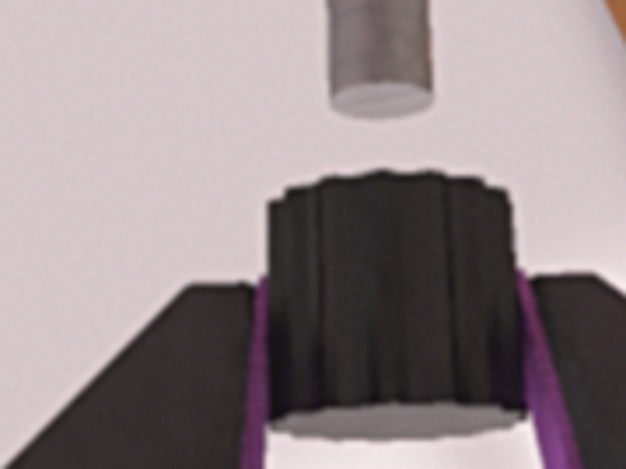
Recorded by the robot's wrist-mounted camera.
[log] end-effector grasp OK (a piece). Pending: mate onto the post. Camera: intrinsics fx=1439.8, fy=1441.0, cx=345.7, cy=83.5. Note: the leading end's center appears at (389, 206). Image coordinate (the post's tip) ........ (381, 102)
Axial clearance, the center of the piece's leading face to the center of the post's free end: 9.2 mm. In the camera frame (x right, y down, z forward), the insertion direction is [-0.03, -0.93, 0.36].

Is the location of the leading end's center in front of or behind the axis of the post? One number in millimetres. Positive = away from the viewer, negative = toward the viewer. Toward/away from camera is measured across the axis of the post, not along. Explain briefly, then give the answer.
Leading end at (389, 206), post at (381, 102)
Gap along the axis ≈ 9.2 mm
Pushed straight on, it lands at (384, 87)
Its miss has a component of 14.5 px toward the viewer
Scale that way ≈ 4.65 px/mm
Offset = 14.5 / 4.65 = 3.1 mm
Answer: -3.1
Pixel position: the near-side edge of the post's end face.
(380, 83)
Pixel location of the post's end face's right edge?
(434, 100)
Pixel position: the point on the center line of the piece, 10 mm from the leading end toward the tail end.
(394, 344)
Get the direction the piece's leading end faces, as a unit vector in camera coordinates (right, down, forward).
[-0.03, -0.93, 0.36]
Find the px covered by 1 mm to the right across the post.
13.0
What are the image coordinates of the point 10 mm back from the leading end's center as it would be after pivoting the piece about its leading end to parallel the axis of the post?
(394, 344)
